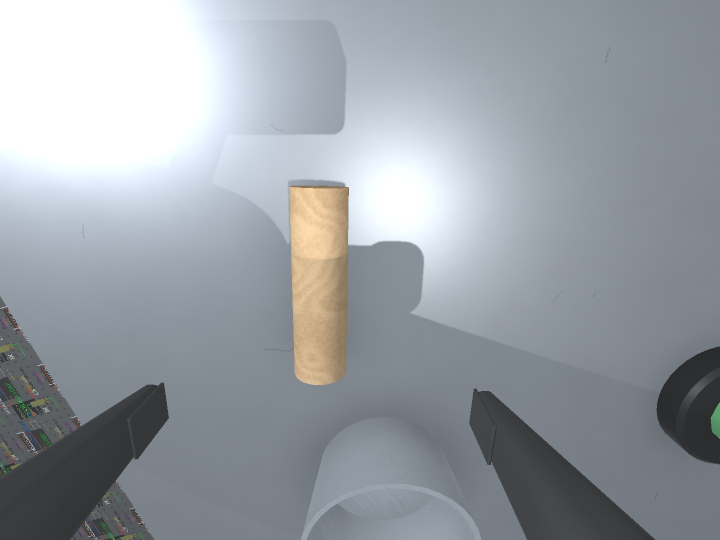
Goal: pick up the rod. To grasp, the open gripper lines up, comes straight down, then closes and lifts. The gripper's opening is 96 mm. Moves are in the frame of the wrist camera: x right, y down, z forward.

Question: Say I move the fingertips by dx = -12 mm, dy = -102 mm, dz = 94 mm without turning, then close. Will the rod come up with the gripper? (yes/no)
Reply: no

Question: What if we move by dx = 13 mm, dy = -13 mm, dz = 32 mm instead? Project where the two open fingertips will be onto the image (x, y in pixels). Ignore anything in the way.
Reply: (241, 338) and (478, 343)

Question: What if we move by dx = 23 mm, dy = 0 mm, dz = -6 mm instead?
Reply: (233, 407) and (554, 413)
